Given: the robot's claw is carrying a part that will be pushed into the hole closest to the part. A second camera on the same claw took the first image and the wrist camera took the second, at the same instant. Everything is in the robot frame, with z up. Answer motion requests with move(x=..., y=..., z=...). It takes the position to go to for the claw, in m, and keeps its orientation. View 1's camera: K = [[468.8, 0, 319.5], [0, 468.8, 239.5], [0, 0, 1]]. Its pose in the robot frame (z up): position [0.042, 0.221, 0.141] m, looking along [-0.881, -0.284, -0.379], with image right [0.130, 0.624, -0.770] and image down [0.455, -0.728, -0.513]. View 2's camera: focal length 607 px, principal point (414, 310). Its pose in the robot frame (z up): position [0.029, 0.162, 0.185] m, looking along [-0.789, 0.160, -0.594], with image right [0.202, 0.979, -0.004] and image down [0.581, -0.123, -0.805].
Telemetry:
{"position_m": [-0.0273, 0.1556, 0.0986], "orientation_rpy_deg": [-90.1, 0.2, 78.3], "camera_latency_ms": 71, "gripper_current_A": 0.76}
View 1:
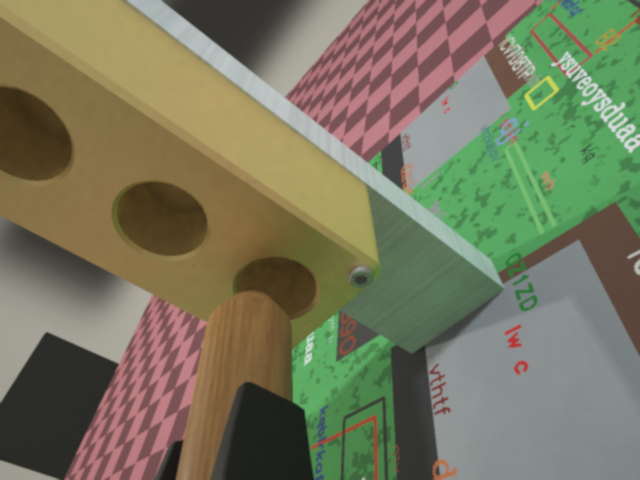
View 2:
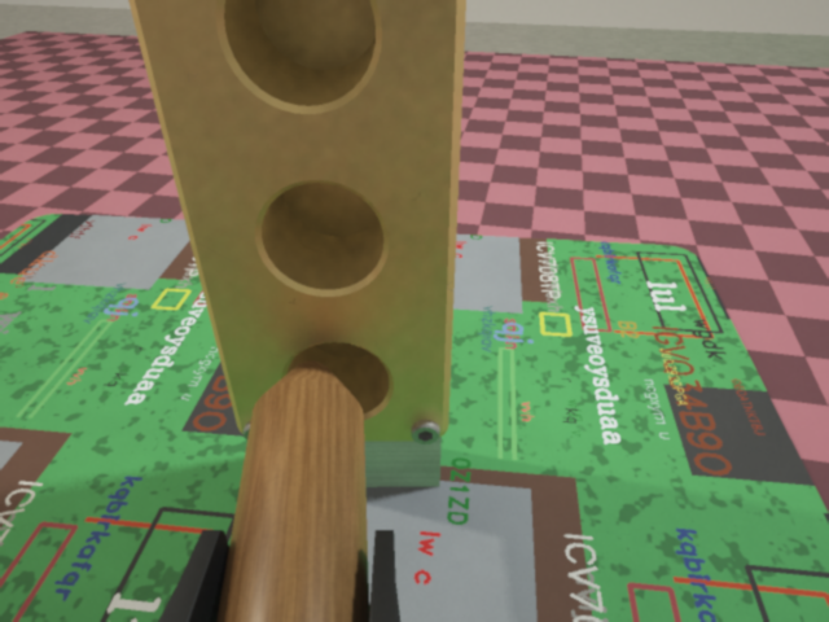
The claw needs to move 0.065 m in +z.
move(x=-0.0273, y=0.1556, z=0.1636)

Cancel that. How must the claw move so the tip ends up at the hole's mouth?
move(x=-0.0279, y=0.1610, z=0.0941)
